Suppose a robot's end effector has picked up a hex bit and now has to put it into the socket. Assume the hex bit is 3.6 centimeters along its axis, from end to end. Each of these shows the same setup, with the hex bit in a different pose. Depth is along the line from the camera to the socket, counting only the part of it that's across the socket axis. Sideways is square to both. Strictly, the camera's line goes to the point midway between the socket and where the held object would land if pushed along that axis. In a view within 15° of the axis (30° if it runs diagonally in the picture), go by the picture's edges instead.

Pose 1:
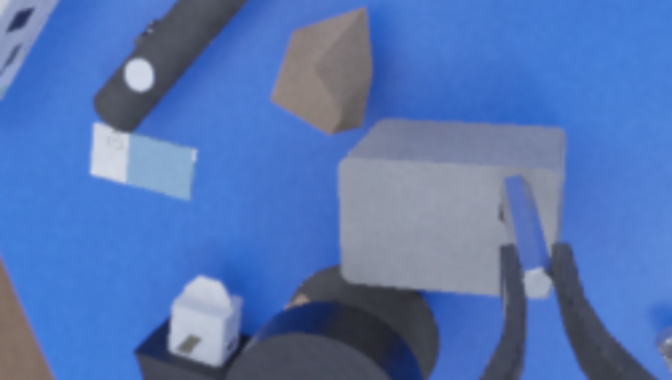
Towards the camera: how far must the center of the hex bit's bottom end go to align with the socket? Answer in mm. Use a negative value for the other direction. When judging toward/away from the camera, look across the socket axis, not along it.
-6
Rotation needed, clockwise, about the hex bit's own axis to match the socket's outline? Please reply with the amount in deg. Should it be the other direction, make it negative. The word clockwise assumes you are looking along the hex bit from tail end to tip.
-15
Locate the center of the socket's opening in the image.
x=513, y=212
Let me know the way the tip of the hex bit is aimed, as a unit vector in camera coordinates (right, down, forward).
[0.06, -0.44, 0.89]

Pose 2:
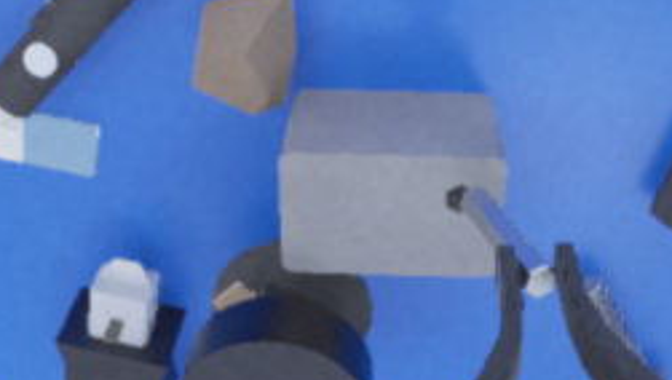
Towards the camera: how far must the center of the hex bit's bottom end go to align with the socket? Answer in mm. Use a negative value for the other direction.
-2
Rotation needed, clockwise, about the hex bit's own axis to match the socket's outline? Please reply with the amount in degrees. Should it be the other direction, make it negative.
-14
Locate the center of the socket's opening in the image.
x=460, y=199
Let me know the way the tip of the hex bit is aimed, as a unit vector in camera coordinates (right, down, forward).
[-0.21, -0.36, 0.91]

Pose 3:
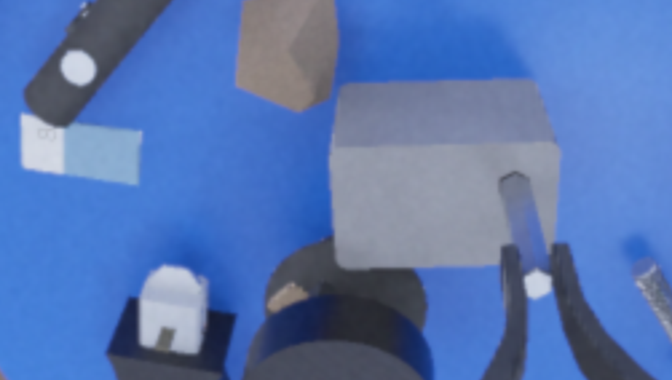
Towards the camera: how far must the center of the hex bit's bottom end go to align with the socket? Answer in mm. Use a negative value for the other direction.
0
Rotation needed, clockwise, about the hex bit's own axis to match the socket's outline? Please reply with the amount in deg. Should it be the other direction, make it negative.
0
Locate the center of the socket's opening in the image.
x=514, y=185
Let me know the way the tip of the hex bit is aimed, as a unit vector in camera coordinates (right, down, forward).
[0.06, -0.44, 0.89]

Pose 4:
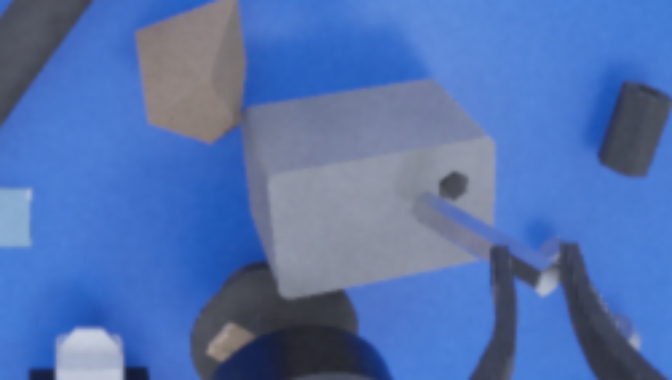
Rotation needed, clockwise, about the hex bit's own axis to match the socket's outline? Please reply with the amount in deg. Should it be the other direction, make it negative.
-23
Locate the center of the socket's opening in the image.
x=453, y=186
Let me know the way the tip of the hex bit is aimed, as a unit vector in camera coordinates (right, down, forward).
[-0.58, -0.33, 0.74]

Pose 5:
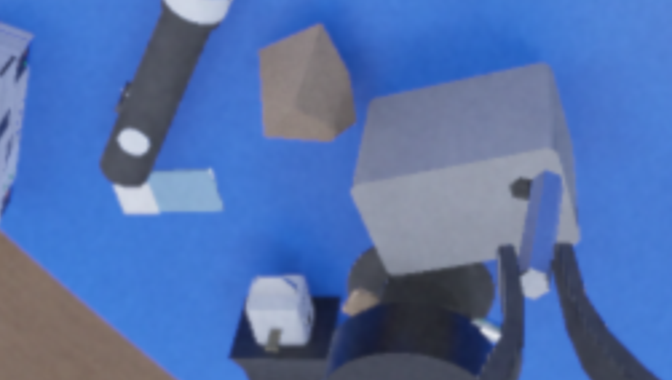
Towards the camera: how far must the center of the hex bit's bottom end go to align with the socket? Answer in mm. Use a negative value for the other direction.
-10
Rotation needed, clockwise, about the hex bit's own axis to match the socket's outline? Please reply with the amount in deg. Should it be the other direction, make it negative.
-3
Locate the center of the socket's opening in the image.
x=524, y=189
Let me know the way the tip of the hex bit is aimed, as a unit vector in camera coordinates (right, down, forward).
[0.27, -0.47, 0.84]

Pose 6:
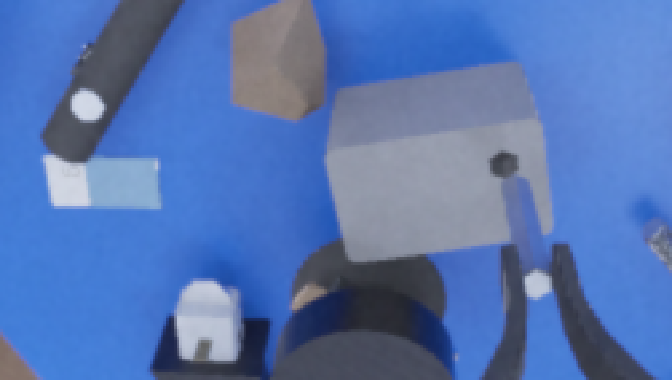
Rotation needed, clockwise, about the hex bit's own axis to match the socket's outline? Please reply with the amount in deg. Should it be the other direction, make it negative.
-4
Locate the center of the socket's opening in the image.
x=504, y=164
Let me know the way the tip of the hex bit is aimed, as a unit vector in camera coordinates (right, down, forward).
[0.06, -0.44, 0.89]
